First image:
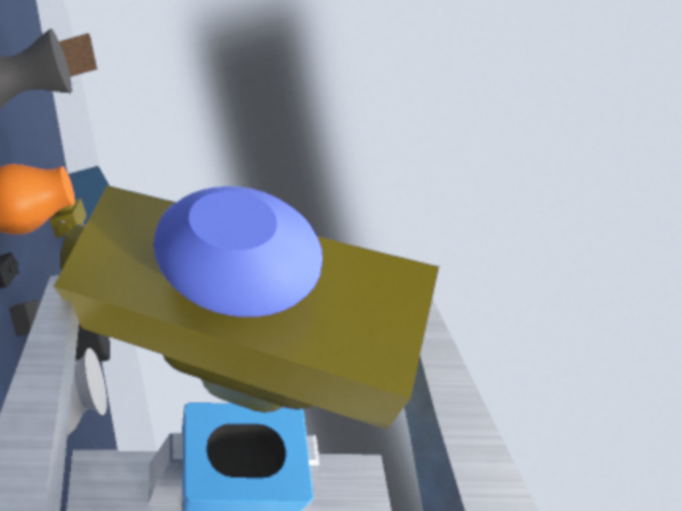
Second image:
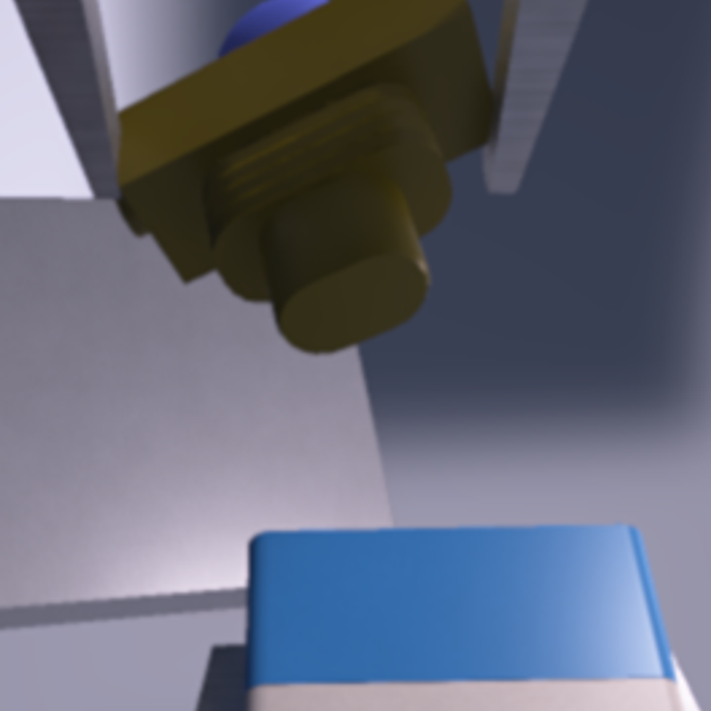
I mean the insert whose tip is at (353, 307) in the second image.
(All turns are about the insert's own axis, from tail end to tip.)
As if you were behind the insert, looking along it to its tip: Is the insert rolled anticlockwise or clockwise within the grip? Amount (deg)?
Clockwise, 21 degrees
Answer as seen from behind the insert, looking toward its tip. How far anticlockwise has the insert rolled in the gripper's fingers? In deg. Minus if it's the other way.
-21
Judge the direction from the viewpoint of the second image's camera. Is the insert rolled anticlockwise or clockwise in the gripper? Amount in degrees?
Anticlockwise, 21 degrees
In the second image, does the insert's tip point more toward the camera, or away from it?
Toward
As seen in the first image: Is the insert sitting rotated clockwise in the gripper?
Yes
